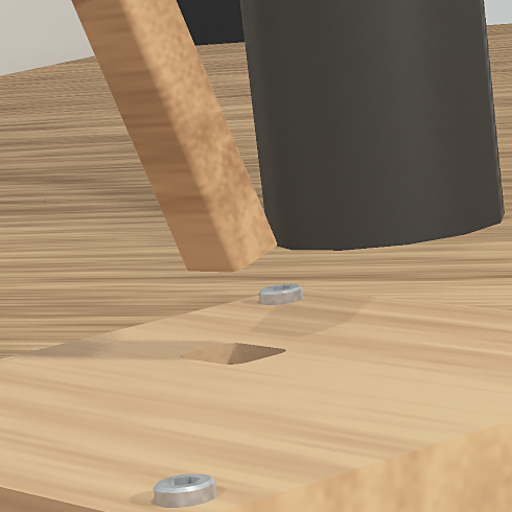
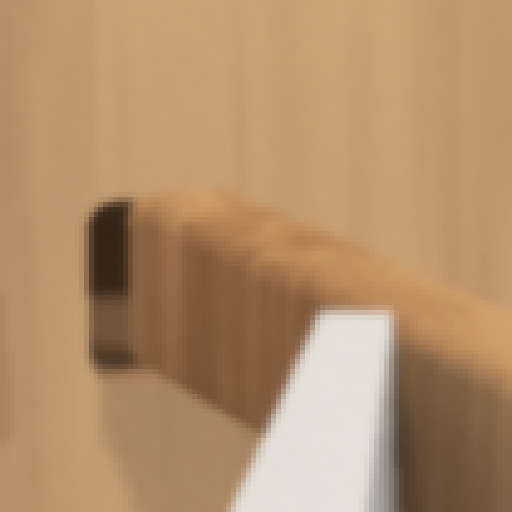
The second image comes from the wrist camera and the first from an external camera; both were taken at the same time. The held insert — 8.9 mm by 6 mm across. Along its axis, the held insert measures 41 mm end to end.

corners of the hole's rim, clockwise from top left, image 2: [84, 201], [219, 196], [223, 381], [90, 387]
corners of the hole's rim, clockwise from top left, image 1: [172, 356], [230, 341], [293, 350], [234, 365]
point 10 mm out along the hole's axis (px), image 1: [220, 253]
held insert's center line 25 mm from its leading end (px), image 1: [132, 21]
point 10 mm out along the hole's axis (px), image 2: [173, 329]
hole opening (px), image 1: [232, 353]
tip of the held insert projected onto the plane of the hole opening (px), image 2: [165, 243]
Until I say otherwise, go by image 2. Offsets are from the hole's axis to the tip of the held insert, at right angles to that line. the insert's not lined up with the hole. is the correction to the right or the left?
to the left
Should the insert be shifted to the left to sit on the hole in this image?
Yes
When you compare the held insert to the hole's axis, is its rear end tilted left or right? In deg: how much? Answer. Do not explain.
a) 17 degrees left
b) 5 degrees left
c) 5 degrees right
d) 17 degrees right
d
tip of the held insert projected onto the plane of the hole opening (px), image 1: [243, 357]
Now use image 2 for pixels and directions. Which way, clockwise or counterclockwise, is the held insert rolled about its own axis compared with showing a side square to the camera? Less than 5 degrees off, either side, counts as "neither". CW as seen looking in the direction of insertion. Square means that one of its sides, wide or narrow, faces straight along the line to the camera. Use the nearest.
counterclockwise
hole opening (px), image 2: [154, 292]
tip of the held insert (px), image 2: [185, 277]
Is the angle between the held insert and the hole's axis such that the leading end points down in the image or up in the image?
up
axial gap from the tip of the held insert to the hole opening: 9.9 mm
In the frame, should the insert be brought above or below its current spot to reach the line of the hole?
Below
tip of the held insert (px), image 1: [231, 257]
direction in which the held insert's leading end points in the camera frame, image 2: [-0.50, -0.24, 0.83]
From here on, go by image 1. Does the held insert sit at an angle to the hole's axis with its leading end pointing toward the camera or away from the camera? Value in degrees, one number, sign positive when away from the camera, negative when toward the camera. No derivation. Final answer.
8
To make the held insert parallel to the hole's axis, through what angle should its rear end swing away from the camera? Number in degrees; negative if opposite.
8
